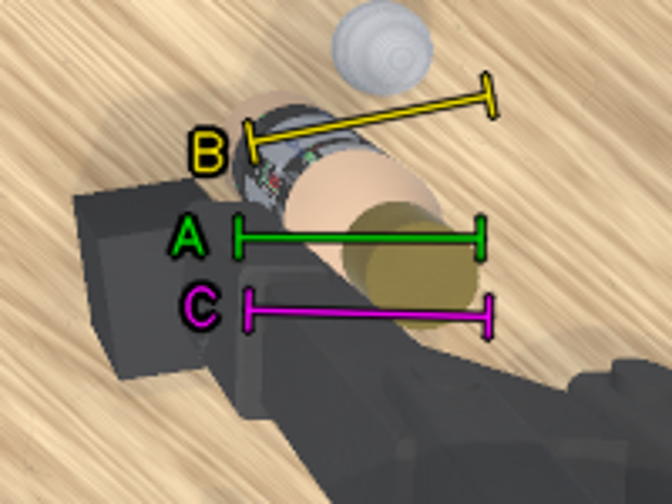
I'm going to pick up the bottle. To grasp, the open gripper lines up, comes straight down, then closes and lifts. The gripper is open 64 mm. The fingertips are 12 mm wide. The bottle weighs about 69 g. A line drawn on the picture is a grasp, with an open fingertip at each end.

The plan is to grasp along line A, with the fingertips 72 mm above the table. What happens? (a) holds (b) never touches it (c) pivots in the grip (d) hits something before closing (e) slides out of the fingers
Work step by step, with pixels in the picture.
Open fingertips: (238, 237) and (480, 238)
Way in: clear.
The fingers overlap it by 21 mm from their tips.
Width at the pads: 32 mm
Once gripped, the pads press on it about 25° from head-on.
Weight: about 69 g
Center of mass: (333, 198), 1 mm horizontally from the middle of where it's gripped
The pads can hold that.
Answer: a
